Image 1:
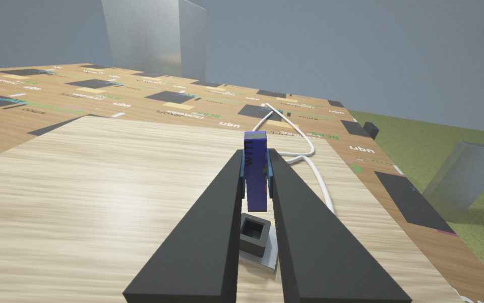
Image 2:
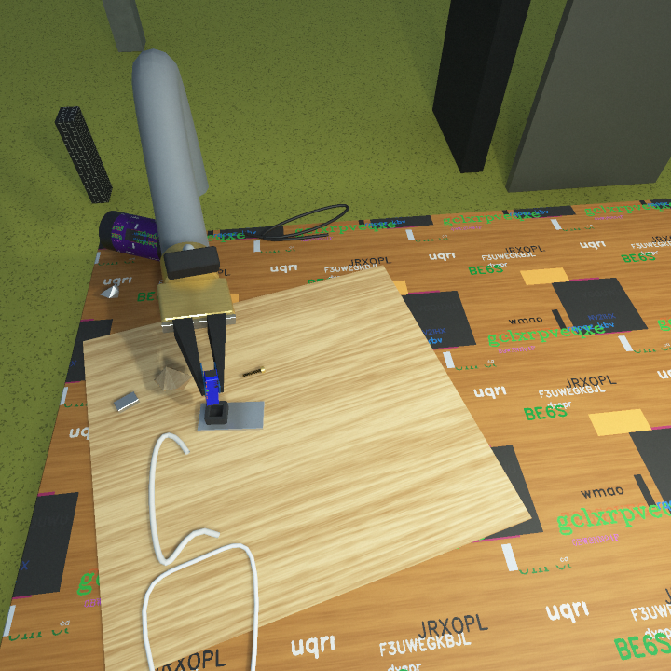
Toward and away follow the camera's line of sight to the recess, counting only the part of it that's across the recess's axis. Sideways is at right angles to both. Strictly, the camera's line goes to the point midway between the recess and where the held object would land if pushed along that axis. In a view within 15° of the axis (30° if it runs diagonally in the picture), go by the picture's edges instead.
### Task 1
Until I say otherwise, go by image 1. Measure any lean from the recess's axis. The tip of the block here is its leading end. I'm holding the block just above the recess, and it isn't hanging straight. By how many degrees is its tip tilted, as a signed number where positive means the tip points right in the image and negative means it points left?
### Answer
9°
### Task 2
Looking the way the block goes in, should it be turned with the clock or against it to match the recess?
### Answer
With it
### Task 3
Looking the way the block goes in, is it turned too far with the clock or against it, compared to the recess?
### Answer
Against it
